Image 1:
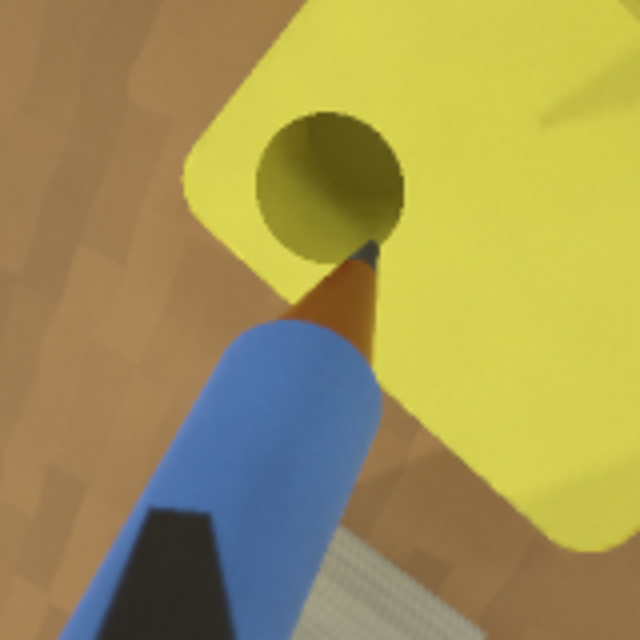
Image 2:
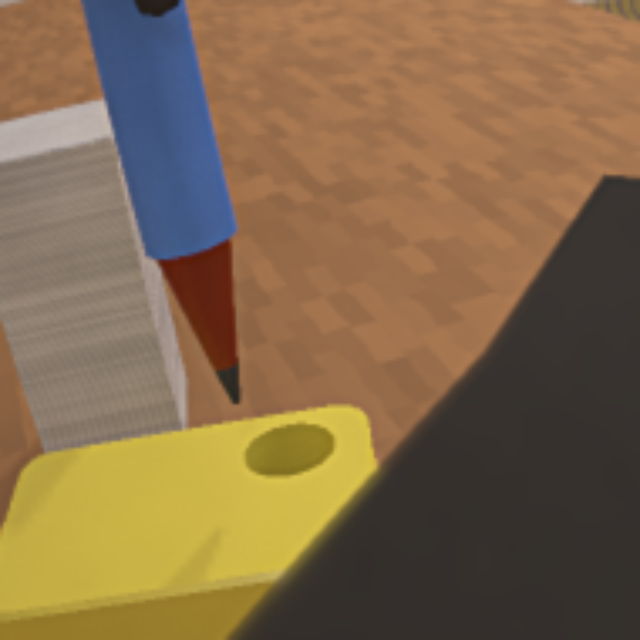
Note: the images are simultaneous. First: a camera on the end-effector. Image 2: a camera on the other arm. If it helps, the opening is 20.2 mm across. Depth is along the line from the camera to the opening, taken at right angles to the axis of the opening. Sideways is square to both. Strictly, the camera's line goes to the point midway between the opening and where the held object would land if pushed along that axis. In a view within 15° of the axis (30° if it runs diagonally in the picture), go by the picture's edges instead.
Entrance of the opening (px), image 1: [329, 190]
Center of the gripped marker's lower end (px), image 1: [371, 247]
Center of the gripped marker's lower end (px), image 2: [236, 402]
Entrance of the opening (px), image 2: [289, 449]
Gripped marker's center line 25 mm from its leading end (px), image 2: [204, 288]
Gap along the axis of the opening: 16.3 mm
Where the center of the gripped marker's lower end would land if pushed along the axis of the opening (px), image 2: [252, 468]
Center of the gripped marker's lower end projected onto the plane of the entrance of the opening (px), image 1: [399, 203]
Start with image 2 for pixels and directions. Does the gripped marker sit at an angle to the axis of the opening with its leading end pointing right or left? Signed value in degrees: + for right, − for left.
3
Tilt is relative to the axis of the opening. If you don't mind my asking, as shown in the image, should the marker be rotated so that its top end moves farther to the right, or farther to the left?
Its top end should move 3° farther to the right.
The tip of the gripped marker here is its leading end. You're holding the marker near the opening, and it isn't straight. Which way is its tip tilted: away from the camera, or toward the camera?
toward
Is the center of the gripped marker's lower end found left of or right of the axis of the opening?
Left
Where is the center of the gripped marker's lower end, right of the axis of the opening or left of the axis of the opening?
Left
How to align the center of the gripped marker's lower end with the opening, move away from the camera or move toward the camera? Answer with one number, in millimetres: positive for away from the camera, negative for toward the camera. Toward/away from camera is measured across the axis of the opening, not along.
3.9
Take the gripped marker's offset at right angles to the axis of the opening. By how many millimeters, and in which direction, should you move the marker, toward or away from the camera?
3.9 mm away from the camera
